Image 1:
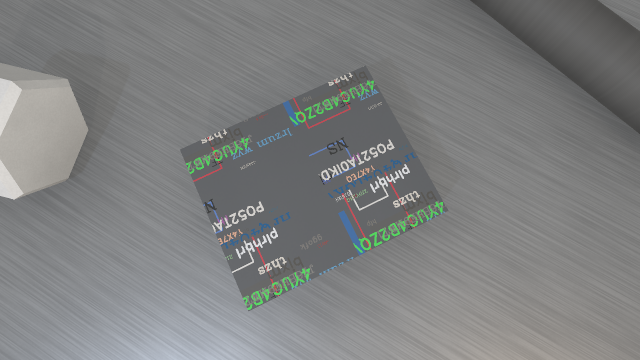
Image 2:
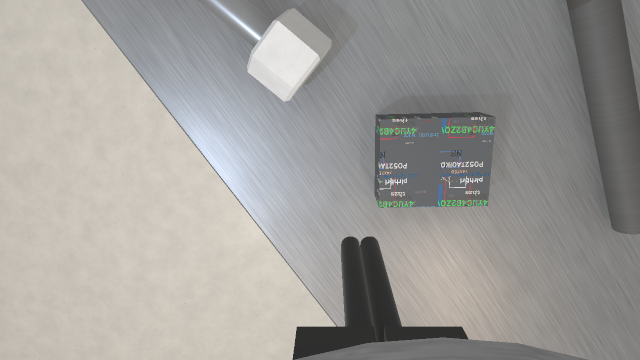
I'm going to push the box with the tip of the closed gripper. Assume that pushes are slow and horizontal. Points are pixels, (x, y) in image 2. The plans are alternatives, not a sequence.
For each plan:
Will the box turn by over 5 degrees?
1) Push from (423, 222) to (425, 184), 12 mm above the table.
No.
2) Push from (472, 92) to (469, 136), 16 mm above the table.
Yes.
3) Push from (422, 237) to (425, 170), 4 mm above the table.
No.
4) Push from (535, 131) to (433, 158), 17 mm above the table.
No.
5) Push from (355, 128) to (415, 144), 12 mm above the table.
Yes.
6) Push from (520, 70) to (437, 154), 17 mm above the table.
Yes.
